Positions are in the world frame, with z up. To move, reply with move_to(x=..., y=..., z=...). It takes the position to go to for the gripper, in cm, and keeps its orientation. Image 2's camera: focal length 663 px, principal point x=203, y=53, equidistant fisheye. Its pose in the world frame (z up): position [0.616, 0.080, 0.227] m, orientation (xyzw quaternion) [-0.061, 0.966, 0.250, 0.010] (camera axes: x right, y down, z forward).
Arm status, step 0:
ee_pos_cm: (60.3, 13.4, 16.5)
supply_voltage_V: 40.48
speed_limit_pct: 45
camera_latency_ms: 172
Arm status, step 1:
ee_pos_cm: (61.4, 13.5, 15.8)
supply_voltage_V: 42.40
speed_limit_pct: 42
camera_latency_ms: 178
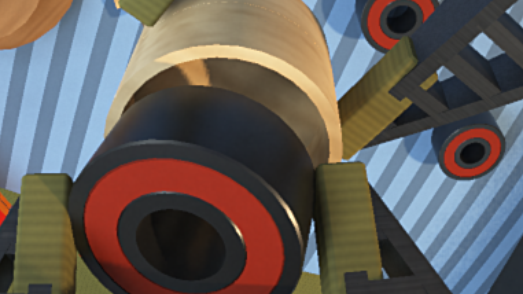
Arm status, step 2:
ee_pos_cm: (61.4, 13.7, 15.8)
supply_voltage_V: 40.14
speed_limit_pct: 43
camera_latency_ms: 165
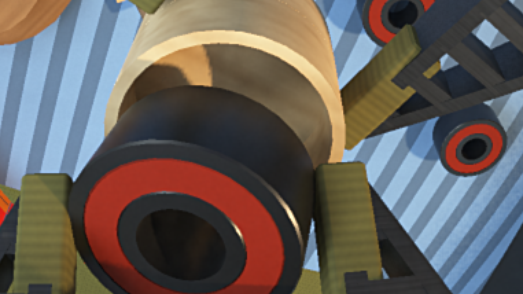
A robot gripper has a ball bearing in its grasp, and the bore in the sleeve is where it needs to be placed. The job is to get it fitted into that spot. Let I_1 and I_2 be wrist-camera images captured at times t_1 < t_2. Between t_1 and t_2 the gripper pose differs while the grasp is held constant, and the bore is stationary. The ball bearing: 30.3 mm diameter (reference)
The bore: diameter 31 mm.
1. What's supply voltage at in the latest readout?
40.14 V
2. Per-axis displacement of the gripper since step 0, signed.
(1.1, 0.3, -0.7)
